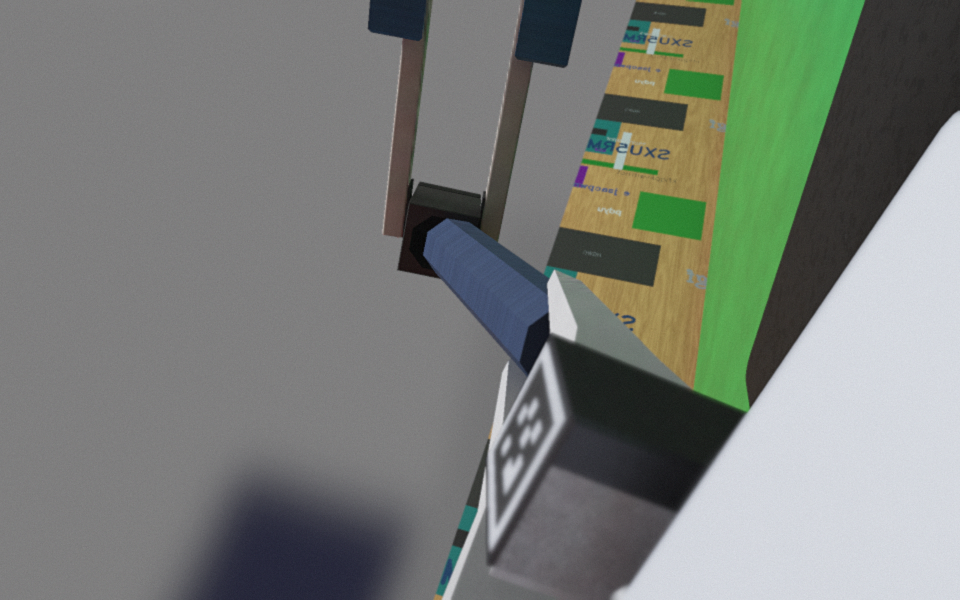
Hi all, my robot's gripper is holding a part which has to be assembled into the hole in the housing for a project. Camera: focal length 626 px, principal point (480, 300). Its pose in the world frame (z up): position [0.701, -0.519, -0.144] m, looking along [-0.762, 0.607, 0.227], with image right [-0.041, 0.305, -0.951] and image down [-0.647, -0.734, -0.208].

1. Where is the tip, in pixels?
(452, 247)
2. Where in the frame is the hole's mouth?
(438, 244)
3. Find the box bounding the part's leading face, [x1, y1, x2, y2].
[423, 219, 480, 275]
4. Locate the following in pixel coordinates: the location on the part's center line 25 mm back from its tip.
(472, 265)
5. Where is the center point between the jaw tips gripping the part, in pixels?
(540, 325)
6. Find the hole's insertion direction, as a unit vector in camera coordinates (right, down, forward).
[0.00, -0.36, 0.93]
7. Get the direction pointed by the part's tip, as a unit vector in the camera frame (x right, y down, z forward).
[-0.31, -0.31, 0.90]
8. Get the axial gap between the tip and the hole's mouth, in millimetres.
7.6 mm
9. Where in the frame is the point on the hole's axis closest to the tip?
(436, 250)
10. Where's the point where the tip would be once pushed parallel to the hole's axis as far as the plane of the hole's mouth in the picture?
(453, 242)
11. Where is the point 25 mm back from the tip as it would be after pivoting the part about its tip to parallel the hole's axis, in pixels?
(448, 269)
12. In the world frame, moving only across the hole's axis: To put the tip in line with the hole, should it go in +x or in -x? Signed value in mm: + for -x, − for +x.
0.6
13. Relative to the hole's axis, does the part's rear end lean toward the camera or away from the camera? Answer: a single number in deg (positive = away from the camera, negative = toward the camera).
-5
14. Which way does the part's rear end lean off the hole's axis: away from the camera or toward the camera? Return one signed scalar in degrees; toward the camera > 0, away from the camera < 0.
5
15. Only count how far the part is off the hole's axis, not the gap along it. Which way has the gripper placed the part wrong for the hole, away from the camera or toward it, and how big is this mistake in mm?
Toward the camera, 2.1 mm.
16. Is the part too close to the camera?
Yes.
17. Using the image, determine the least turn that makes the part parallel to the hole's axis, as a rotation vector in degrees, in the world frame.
[-16, -8, -4]
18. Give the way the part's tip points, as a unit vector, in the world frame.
[-0.47, 0.68, 0.56]
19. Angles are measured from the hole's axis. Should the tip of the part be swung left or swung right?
It should be swung right.
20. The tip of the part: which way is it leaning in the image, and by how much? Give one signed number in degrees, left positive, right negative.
17°
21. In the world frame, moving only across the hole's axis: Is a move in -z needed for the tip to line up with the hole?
No
